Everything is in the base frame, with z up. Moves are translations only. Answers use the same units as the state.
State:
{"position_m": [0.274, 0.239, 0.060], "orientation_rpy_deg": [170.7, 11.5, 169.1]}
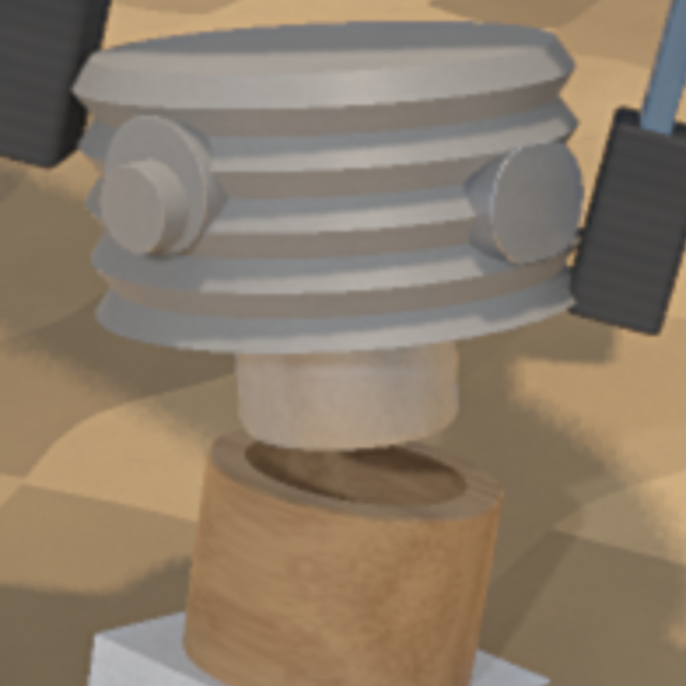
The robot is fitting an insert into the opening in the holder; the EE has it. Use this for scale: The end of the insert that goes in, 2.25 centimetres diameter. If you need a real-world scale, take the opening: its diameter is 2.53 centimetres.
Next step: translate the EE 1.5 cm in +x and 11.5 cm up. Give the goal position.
[0.289, 0.239, 0.175]
